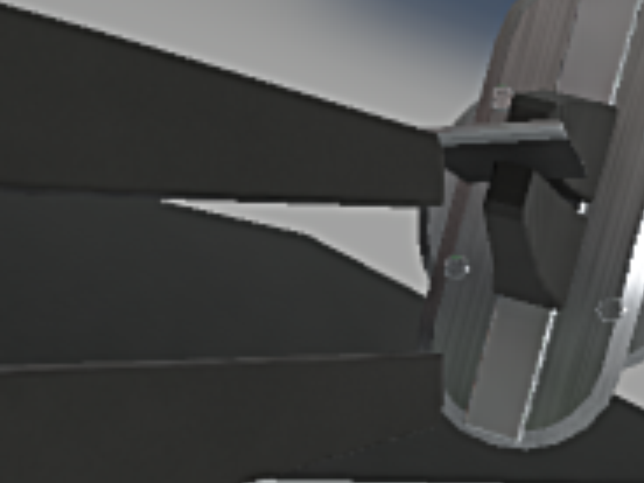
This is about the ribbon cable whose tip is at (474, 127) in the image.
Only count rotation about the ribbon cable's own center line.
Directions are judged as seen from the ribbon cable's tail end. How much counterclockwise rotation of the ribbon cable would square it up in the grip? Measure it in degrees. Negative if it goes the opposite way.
17
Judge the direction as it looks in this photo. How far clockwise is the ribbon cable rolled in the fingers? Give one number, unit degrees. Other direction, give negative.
-17
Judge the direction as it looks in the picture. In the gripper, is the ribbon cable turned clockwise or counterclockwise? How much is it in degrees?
Counterclockwise, 17 deg
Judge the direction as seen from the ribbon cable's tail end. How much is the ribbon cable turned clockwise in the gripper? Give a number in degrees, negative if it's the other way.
17
